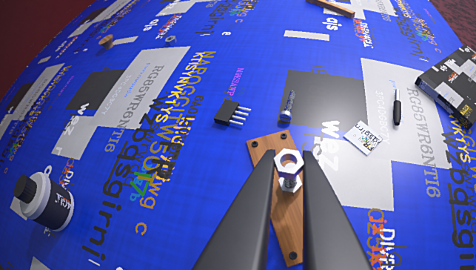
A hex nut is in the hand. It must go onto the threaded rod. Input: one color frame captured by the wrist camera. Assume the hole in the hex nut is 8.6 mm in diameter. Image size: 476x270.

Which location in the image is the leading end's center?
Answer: x=288, y=167

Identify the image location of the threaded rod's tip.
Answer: x=290, y=168

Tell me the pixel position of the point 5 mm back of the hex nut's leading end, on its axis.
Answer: x=288, y=162

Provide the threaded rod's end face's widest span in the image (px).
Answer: 14 px

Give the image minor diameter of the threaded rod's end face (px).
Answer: 12 px

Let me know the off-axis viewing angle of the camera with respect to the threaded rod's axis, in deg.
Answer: 29 degrees

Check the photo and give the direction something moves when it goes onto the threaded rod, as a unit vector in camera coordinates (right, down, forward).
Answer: [0.02, 0.50, 0.87]

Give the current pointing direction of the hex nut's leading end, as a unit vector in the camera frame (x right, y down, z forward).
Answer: [0.02, 0.50, 0.87]

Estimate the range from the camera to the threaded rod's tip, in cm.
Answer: 13.5 cm

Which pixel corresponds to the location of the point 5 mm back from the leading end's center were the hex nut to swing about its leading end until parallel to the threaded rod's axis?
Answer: x=288, y=162

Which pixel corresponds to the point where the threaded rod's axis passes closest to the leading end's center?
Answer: x=291, y=159

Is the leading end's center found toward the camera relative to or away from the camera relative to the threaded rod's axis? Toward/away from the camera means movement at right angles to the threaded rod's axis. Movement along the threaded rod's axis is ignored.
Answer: Toward

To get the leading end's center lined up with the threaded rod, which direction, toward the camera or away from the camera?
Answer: Away

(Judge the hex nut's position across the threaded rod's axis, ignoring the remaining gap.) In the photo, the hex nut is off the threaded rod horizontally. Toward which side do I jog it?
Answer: The right side

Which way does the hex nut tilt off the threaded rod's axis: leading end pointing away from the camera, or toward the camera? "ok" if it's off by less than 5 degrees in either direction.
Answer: ok
